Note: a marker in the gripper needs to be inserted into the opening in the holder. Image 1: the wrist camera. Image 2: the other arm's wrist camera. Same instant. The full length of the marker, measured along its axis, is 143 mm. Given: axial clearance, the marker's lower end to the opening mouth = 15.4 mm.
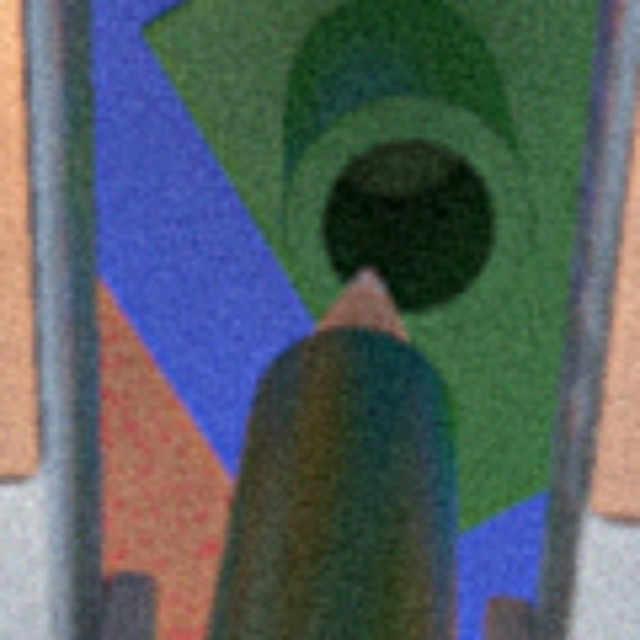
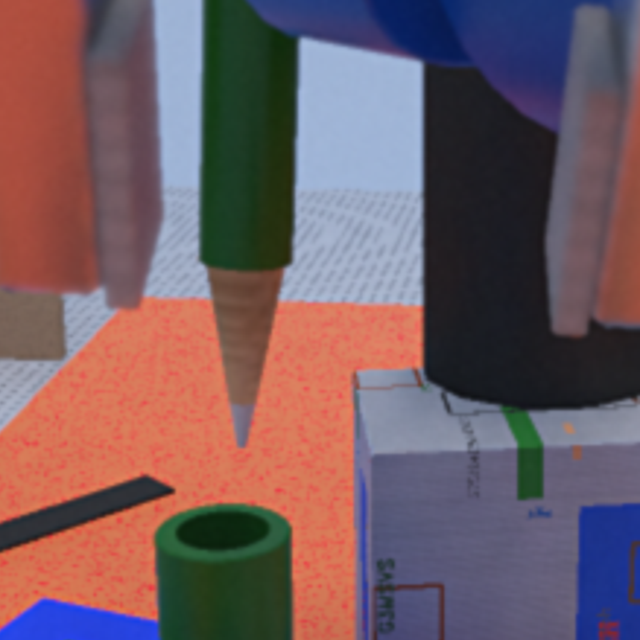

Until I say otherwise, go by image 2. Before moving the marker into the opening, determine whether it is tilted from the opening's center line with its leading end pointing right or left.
Left
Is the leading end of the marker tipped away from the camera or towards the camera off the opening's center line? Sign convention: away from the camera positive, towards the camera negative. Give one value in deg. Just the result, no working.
-1
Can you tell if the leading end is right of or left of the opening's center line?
Right
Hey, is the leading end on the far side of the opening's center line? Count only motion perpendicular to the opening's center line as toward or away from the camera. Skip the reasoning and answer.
Yes
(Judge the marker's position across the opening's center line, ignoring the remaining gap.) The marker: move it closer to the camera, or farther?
Closer
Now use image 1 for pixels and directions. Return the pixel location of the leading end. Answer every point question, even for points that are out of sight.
(367, 280)
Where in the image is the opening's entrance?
(408, 228)
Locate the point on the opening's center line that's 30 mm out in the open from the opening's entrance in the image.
(422, 339)
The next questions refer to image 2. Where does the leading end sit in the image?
(241, 446)
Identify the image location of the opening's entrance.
(223, 530)
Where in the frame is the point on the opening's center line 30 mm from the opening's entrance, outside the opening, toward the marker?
(217, 375)
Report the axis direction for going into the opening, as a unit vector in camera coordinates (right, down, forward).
[0.00, 0.96, 0.26]
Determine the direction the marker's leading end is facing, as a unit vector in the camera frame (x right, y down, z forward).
[-0.05, 0.97, 0.23]
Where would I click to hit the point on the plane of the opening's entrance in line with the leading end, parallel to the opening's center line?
(244, 524)
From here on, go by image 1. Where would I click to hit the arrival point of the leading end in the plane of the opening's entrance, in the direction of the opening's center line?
(364, 226)
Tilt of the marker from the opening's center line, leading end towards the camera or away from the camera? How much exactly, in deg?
Away, 1 degree
